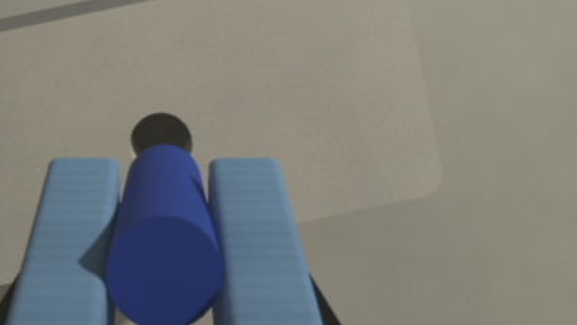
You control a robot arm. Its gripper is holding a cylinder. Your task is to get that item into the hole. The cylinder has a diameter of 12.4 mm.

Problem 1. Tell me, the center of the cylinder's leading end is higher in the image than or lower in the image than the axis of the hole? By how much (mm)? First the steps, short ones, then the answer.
Tip at [163, 181], hole at [160, 144]
Gap along the axis ≈ 26.3 mm
Pushed straight in, it lands at [163, 152]
Its miss has a component of 8.3 px down in the image
Scale that way ≈ 4.91 px/mm
Offset = 8.3 / 4.91 = 1.7 mm
Answer: 1.7 mm lower

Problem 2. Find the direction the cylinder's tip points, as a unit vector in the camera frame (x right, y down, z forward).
[0.00, -0.01, 1.00]

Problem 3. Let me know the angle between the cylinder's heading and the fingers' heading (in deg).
21

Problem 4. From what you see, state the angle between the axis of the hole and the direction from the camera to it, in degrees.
10

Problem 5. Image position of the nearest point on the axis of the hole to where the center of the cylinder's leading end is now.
[160, 171]

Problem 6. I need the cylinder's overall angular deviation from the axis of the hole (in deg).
0

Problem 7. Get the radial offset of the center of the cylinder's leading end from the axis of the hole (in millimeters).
1.8
